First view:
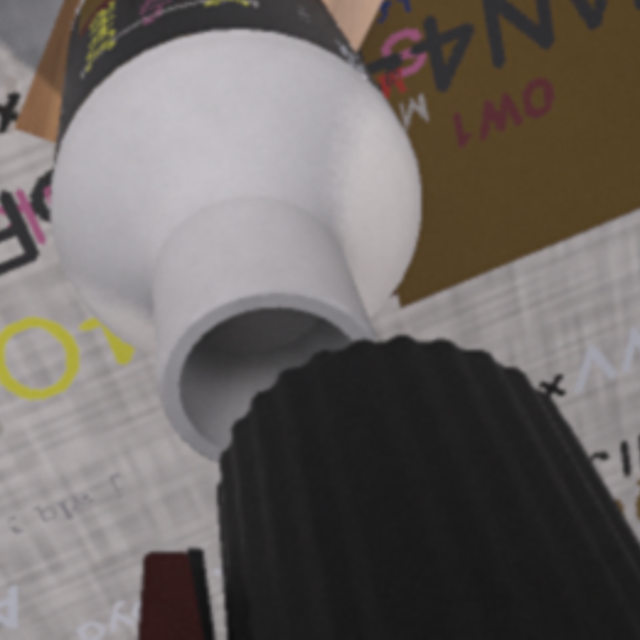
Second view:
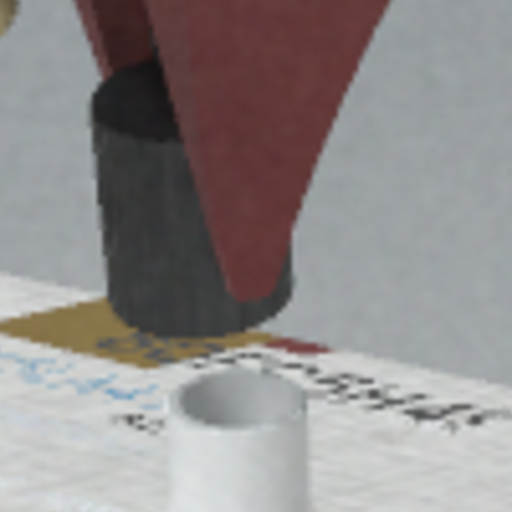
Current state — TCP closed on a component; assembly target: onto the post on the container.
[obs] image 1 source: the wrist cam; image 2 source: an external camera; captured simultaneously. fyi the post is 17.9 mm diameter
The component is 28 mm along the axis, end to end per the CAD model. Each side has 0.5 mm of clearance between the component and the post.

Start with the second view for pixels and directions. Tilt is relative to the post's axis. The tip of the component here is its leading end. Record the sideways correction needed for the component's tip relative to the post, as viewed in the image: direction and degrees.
Left, 2°
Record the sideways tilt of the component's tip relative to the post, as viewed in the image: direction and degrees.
Right, 2°
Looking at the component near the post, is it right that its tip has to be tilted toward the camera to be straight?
Yes
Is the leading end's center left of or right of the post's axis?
left
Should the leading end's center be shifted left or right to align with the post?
right
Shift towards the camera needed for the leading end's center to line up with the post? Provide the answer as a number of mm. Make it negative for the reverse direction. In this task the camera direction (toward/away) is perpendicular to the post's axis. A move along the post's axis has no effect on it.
5.1
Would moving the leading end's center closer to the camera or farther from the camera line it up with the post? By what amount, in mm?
5.1 mm closer
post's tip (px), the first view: (272, 386)
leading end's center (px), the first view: (396, 491)
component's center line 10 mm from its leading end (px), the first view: (435, 616)
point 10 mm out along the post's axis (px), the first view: (293, 480)
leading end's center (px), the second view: (201, 293)
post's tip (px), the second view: (236, 399)
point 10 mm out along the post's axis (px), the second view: (233, 329)
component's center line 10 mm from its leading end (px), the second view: (194, 224)
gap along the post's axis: 12.8 mm
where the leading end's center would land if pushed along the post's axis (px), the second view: (205, 382)
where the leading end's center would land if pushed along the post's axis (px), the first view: (353, 367)
